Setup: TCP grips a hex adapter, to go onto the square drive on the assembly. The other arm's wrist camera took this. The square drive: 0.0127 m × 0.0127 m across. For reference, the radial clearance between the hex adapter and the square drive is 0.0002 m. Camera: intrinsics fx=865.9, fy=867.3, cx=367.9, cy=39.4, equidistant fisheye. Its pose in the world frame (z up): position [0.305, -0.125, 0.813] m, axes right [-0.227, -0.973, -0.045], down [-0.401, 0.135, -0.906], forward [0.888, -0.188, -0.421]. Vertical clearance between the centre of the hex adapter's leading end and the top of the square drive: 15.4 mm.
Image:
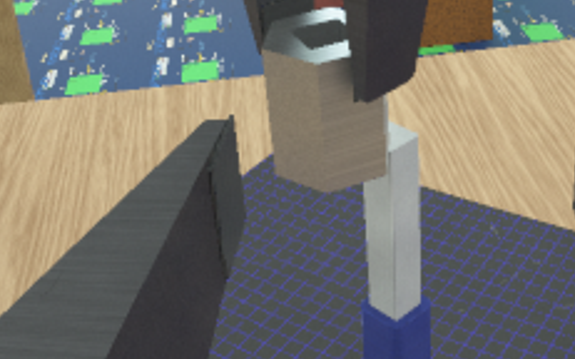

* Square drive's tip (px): (389,136)
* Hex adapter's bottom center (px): (333,158)
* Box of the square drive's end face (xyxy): [359, 120, 419, 152]
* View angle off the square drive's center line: 59°
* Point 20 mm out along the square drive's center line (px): (387,76)
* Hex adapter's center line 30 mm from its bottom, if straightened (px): (325,51)
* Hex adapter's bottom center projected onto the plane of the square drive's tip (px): (337,207)
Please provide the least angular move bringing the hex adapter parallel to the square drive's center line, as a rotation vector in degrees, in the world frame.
[0, 0, 0]
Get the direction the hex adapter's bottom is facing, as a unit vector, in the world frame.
[0.00, 0.00, -1.00]
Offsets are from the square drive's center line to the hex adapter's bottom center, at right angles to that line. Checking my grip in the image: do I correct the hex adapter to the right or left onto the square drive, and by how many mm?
Right, 15 mm
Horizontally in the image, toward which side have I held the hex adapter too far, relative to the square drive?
The left.
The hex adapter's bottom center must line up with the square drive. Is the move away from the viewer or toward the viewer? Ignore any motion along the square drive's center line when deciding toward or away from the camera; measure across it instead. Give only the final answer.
Away
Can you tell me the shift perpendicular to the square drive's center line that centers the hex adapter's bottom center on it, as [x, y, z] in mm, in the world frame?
[31.2, -21.9, 0.0]
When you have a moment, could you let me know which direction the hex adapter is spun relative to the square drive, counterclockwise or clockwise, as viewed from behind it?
Clockwise
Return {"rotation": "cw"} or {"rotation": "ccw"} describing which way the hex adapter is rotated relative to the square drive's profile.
{"rotation": "cw"}
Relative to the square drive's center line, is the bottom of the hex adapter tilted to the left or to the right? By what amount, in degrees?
0°
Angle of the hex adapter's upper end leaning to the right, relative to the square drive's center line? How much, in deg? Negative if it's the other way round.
0
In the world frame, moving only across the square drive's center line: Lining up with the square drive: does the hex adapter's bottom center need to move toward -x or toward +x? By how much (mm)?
+x, 31 mm
